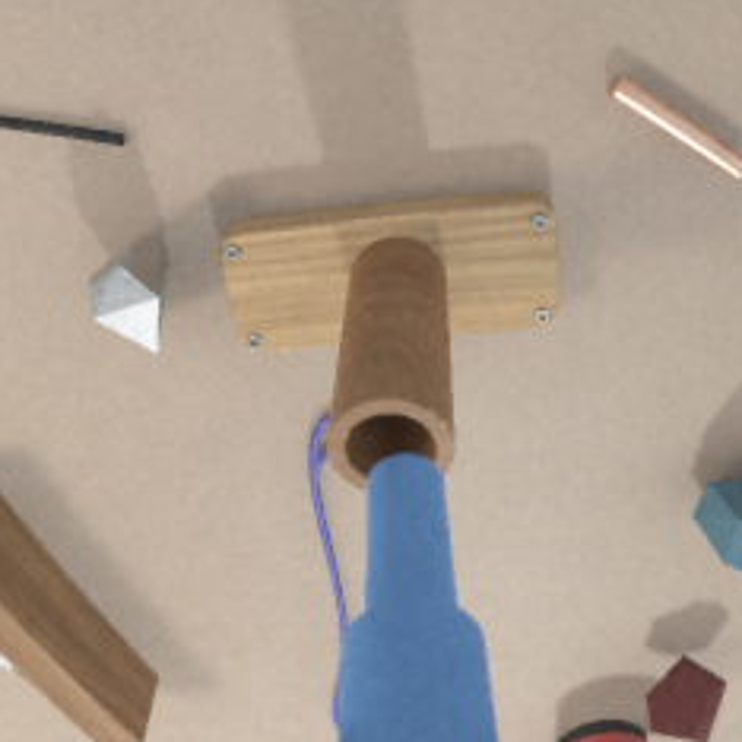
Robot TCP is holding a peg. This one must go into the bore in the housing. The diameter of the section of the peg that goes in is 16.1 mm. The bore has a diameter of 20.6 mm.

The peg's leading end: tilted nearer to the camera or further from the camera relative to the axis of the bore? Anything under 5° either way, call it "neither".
further

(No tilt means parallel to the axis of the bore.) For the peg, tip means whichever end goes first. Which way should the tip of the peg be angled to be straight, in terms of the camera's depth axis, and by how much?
Toward the camera, 6°

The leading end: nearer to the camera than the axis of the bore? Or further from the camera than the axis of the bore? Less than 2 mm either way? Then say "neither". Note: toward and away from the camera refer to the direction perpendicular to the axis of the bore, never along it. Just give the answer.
nearer

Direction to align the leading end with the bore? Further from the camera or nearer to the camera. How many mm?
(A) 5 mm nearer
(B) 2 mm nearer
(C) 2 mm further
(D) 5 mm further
D

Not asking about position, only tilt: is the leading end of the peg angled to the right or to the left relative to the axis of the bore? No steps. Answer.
left

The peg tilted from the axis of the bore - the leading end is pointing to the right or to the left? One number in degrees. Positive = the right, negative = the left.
-2

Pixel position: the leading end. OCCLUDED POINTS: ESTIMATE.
(405, 485)

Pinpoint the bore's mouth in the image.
(390, 450)

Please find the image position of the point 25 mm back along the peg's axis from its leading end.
(409, 567)

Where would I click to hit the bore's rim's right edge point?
(435, 451)

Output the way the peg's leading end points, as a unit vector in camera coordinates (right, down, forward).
[-0.04, -0.50, 0.87]

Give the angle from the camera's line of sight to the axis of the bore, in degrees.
41°

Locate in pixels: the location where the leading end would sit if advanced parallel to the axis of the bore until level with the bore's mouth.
(406, 432)
